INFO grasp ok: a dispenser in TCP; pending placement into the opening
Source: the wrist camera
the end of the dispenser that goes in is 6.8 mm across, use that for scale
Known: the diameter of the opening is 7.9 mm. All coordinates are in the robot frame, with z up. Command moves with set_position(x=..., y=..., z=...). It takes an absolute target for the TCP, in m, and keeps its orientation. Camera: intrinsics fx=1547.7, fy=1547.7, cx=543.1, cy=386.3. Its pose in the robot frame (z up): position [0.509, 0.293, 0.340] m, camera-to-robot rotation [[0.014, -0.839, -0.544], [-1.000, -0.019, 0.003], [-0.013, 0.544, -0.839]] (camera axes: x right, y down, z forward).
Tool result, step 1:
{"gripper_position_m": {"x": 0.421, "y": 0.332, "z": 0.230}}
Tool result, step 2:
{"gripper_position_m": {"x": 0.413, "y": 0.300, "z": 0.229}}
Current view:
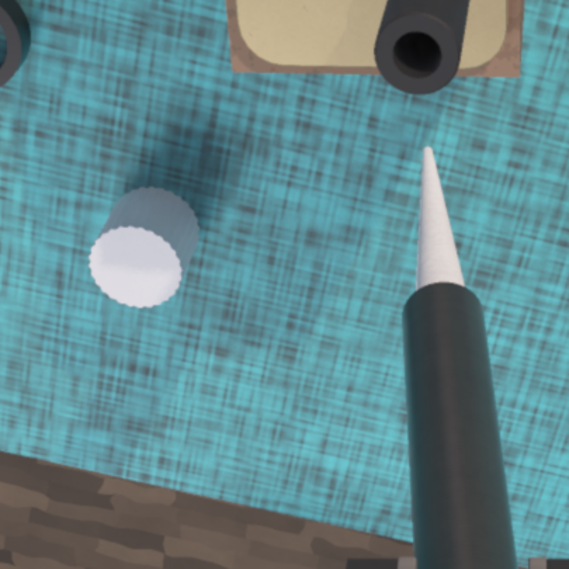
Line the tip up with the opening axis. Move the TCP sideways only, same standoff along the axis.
set_position(x=0.416, y=0.304, z=0.229)
